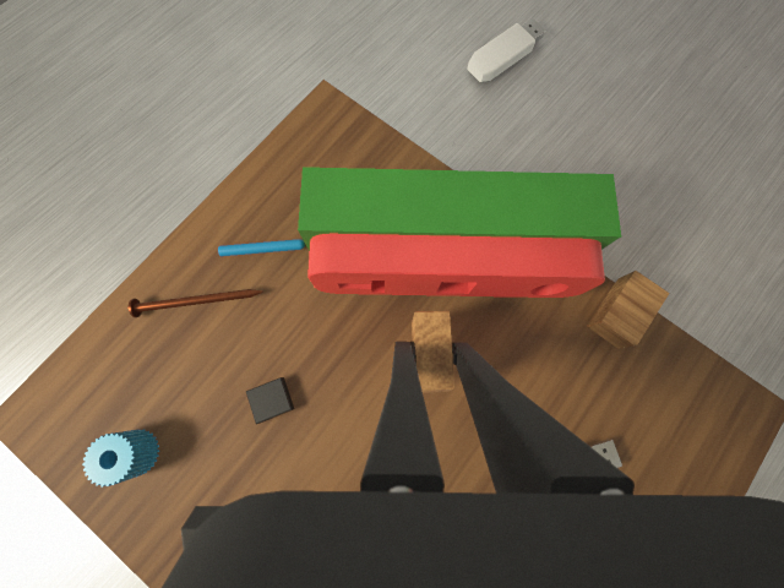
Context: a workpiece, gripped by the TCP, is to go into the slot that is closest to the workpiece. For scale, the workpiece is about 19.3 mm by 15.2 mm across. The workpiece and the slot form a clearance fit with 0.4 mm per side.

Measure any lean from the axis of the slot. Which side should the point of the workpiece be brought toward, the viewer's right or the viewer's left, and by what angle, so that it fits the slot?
The viewer's right, 2.6°

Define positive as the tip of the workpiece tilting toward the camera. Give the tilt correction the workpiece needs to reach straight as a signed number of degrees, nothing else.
2.9

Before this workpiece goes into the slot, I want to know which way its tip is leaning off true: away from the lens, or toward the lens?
Away from the lens

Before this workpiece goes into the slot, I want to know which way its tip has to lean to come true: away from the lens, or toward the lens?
Toward the lens

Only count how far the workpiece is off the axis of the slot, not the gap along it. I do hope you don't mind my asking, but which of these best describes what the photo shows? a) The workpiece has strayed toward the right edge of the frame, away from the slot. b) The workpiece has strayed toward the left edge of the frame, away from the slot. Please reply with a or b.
b
